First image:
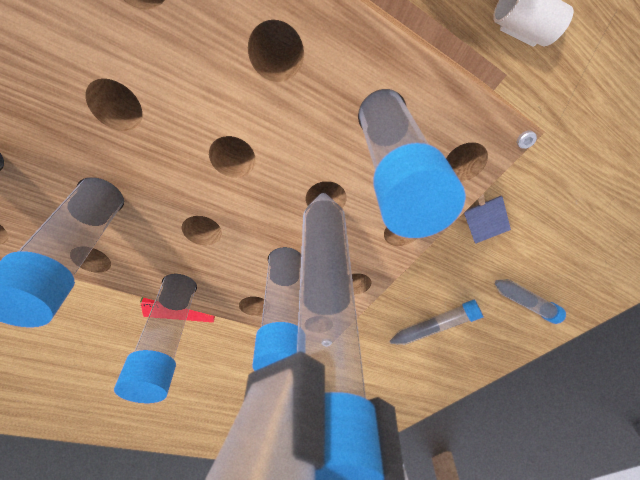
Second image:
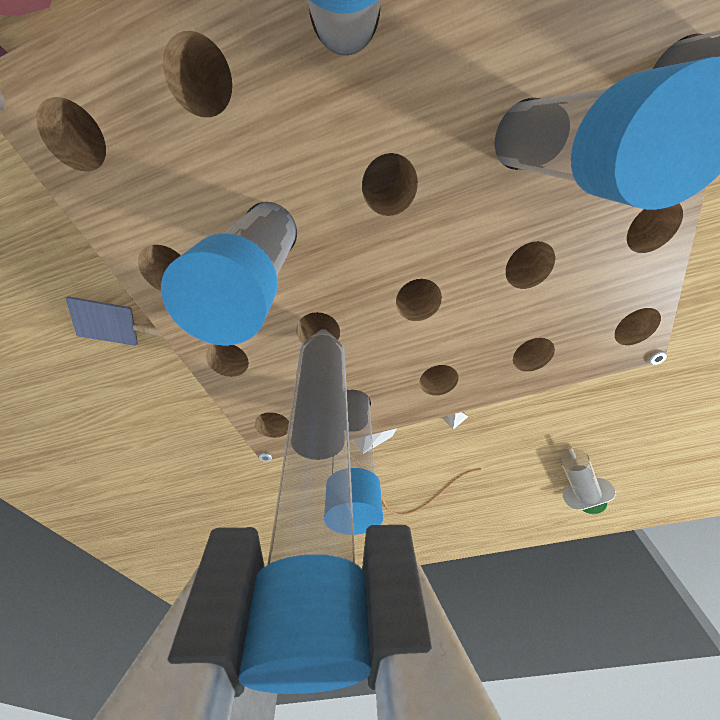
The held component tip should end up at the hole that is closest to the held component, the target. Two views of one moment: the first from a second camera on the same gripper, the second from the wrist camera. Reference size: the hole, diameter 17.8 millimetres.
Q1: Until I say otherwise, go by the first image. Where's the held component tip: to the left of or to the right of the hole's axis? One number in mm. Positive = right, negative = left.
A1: -1.1
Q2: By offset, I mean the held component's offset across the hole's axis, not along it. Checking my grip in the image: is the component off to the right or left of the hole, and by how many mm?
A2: Left, 1.1 mm
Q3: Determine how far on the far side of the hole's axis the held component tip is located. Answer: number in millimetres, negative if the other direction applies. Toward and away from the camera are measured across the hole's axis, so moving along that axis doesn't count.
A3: -1.8
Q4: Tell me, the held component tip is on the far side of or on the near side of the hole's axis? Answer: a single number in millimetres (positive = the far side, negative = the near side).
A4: -1.8
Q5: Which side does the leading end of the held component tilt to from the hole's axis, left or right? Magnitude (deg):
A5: right, 1 degree
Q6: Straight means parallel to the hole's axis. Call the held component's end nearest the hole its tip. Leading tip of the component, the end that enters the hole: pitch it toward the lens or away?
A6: Toward the lens
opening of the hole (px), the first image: (326, 198)
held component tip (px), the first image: (323, 197)
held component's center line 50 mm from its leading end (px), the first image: (326, 283)
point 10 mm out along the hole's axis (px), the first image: (327, 212)
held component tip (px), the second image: (323, 333)
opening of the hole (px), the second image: (318, 331)
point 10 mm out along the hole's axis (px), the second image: (316, 345)
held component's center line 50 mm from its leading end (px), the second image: (318, 424)
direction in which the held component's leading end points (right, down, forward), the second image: [-0.06, -0.57, 0.82]
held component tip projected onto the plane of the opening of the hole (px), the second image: (323, 332)
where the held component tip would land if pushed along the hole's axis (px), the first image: (323, 195)
